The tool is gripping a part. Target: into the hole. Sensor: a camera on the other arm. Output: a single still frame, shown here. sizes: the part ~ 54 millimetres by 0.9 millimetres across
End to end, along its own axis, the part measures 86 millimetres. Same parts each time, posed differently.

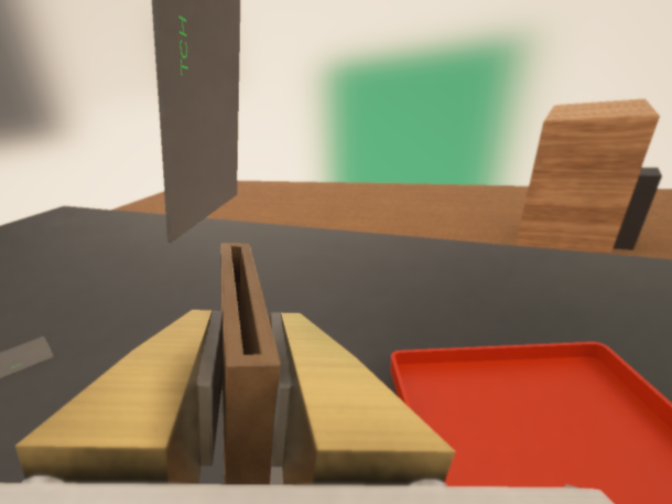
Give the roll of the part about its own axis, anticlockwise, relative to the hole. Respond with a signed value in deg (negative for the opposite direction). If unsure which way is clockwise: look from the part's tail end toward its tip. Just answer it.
-16
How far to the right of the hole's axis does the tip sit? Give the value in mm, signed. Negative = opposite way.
-7

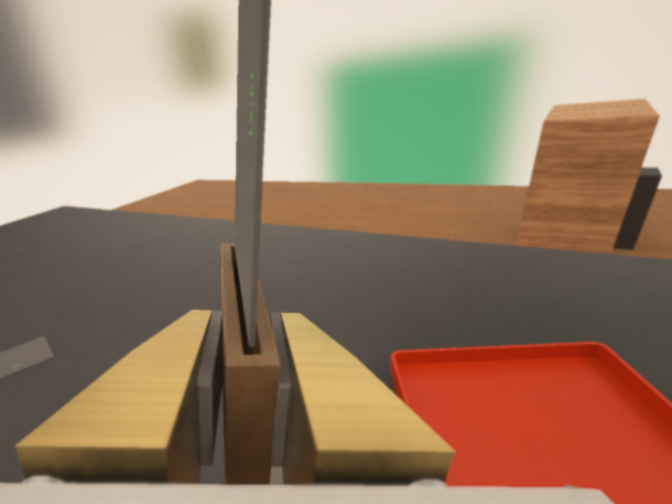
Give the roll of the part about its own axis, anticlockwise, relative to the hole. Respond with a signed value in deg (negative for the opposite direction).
0
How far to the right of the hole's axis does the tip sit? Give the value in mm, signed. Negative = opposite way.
0

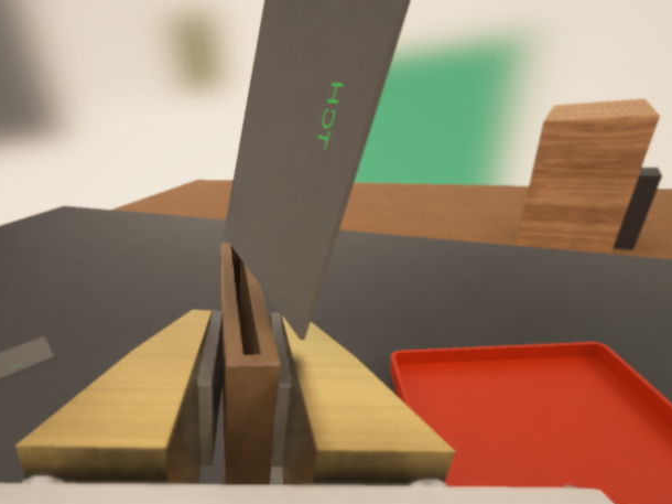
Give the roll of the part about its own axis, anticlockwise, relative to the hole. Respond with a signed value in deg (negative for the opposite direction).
+13
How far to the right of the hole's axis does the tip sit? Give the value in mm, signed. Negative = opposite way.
+3
